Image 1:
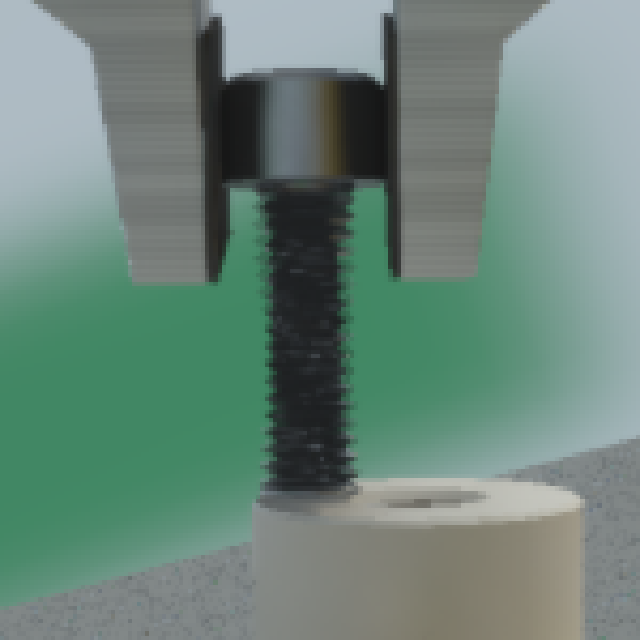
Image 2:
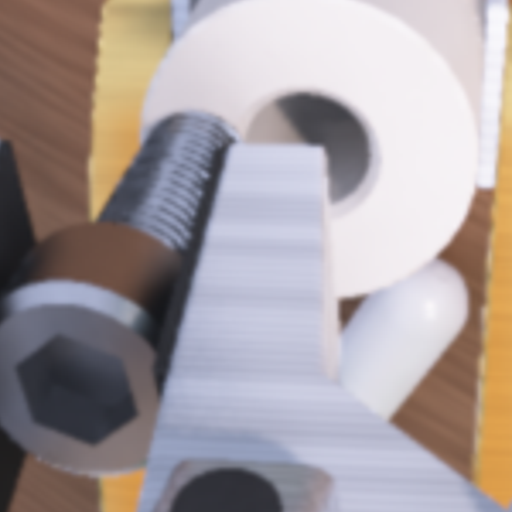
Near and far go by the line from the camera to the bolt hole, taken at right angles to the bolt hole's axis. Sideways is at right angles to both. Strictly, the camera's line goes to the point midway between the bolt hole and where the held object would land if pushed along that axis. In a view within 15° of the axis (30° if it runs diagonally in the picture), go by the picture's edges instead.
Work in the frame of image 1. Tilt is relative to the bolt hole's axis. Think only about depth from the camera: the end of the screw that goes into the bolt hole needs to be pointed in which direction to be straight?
Away from the camera
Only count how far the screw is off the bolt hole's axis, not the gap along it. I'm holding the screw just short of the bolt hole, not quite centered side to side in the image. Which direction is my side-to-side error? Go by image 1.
Leftward.
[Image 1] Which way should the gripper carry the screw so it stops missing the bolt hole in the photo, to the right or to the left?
It should carry it to the right.
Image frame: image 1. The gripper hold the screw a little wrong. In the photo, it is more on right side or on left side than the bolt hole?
Left side
